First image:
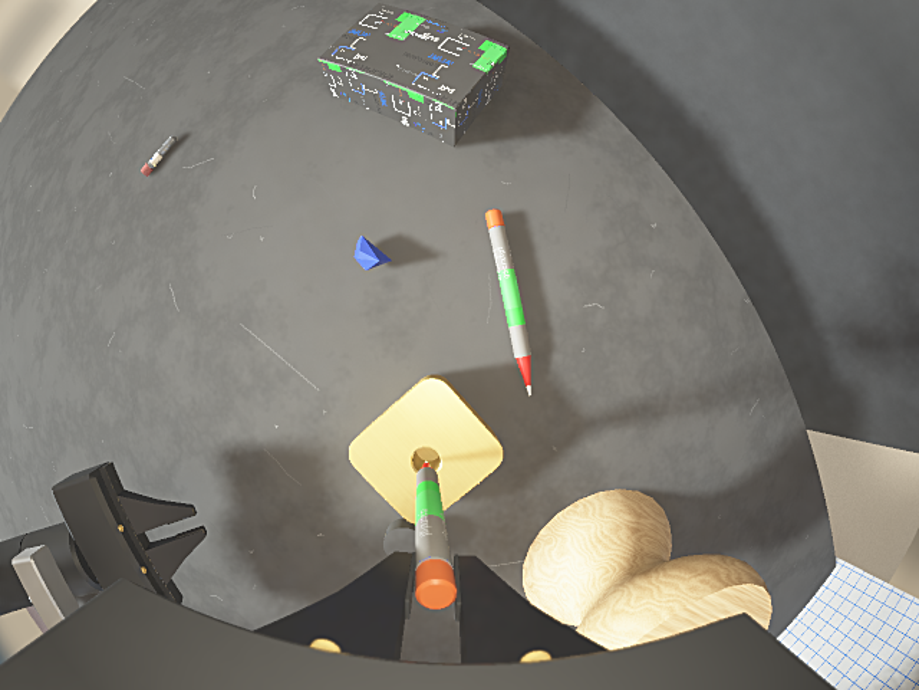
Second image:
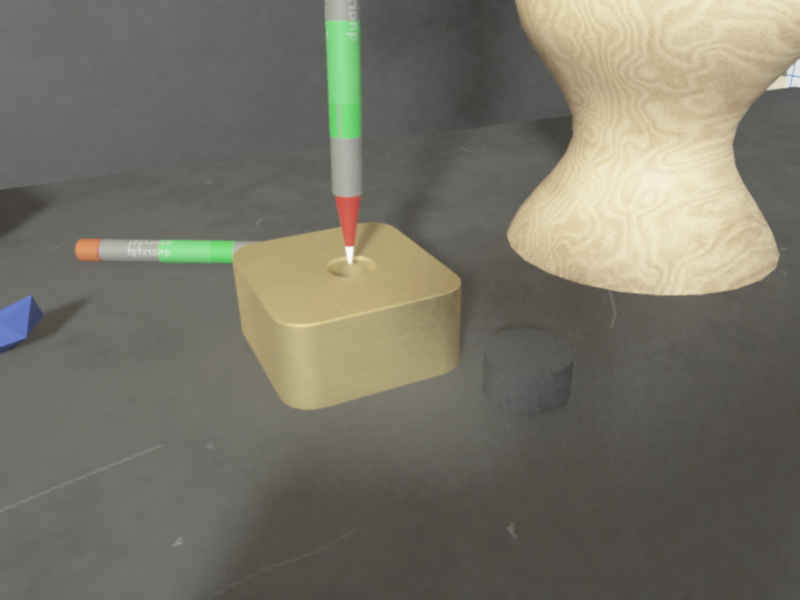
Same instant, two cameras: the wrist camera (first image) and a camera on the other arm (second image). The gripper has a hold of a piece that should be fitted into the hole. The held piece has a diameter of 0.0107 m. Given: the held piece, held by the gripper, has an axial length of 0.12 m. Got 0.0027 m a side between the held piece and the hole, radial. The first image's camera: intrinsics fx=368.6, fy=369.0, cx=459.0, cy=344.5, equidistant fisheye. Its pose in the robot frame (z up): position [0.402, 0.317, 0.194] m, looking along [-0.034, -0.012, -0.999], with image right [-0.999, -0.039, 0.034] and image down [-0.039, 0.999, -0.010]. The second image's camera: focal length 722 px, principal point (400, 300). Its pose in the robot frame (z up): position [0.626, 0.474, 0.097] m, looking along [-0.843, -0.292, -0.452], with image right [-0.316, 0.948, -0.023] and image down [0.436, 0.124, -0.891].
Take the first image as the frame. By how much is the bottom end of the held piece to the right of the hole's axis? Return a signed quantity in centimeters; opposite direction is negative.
-0.01
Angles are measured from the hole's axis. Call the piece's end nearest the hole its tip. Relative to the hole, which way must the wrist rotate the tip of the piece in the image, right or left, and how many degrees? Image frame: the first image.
Right, 4 degrees
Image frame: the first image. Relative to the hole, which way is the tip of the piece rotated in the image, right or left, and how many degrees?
Left, 4 degrees
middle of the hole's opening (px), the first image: (426, 461)
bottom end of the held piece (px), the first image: (426, 461)
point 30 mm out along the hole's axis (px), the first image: (423, 479)
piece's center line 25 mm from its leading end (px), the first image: (427, 476)
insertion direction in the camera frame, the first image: [-0.03, 0.01, 1.00]
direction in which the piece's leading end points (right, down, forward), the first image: [-0.11, 0.01, 0.99]
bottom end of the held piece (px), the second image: (350, 262)
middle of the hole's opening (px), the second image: (350, 266)
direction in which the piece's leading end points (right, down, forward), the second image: [0.00, 0.92, 0.39]
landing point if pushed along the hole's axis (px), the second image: (350, 266)
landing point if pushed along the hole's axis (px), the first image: (426, 461)
